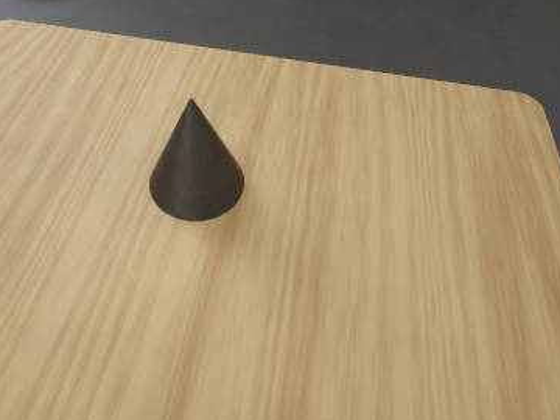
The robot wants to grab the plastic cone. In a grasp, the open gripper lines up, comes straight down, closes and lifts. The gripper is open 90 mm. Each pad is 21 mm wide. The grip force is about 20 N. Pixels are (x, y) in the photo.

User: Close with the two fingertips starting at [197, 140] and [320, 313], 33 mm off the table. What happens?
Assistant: A finger hits the plastic cone on the way in.
